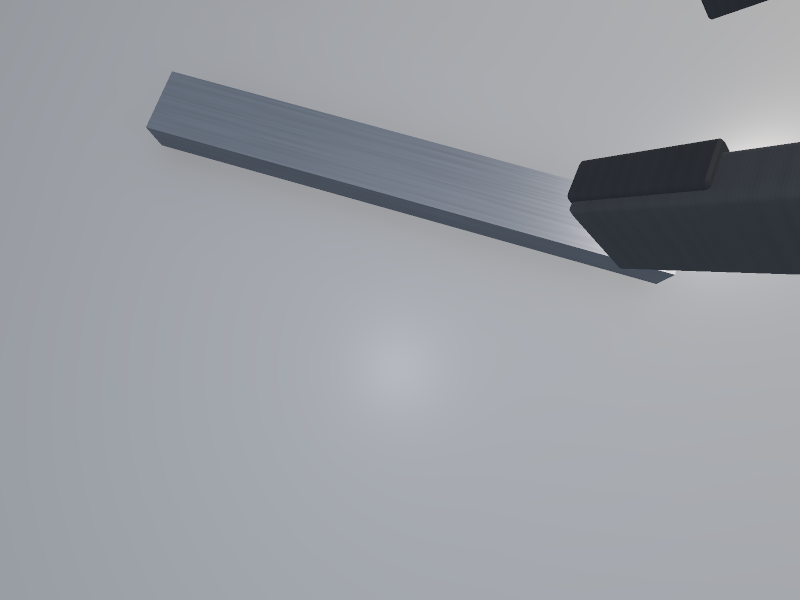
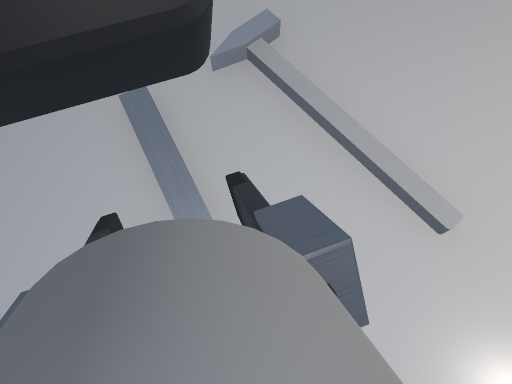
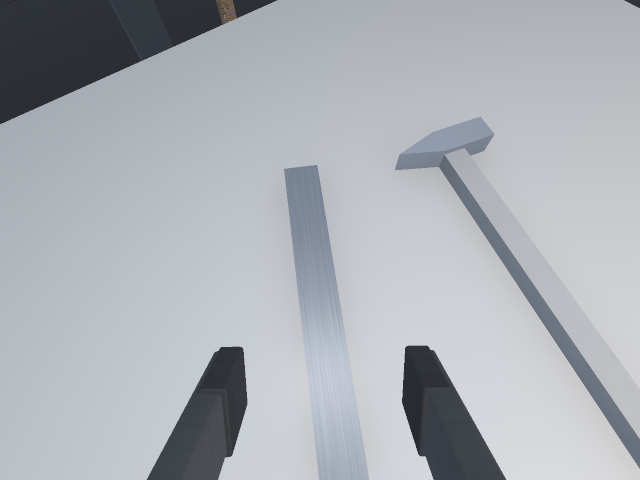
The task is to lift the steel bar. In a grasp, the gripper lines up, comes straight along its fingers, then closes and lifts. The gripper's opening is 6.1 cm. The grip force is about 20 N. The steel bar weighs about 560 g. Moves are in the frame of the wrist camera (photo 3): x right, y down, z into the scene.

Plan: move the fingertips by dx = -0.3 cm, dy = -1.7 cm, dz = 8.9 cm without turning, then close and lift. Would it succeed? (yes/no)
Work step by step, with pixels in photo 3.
Open fingertips: [271, 294] and [365, 294]
Their height above the table: 1.5 cm
Way in: clear.
The fingers overlap it by 0.7 cm from their tips.
Width at the pads: 2.7 cm
Once gripped, the pads press on it about 10° from head-on.
Weight: about 560 g
Center of mass: [318, 297]
The pads can hold that.
Answer: yes

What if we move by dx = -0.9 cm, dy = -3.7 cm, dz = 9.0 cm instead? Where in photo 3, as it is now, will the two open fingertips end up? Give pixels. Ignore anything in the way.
[262, 264] and [356, 263]

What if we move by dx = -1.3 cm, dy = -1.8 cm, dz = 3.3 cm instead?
[233, 312] and [359, 311]
